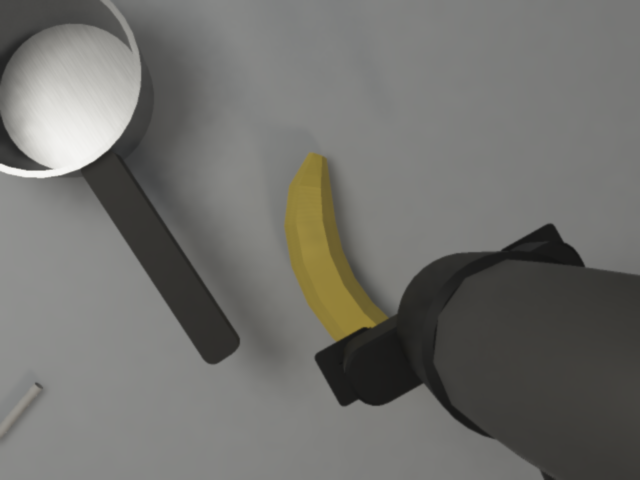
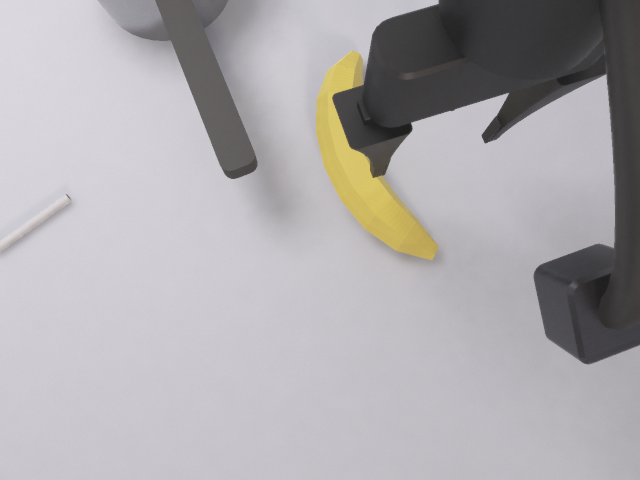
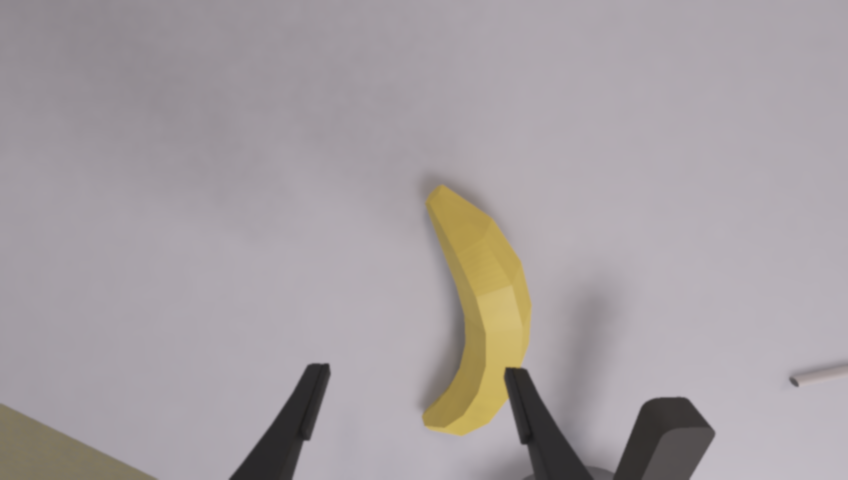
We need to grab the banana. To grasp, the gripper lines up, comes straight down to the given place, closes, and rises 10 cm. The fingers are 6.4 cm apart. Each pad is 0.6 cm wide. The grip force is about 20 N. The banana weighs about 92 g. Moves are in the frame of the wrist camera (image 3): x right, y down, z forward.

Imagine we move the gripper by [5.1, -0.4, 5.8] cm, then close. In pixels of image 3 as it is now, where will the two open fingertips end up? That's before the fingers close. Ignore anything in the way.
[454, 319] and [570, 321]

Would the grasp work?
Yes

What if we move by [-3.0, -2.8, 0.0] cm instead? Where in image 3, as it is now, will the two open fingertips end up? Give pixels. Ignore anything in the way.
[249, 290] and [423, 294]

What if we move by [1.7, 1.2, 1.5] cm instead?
[381, 382] and [535, 385]

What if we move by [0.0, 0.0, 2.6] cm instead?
[347, 345] and [489, 348]

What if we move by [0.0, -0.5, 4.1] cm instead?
[354, 324] and [483, 327]
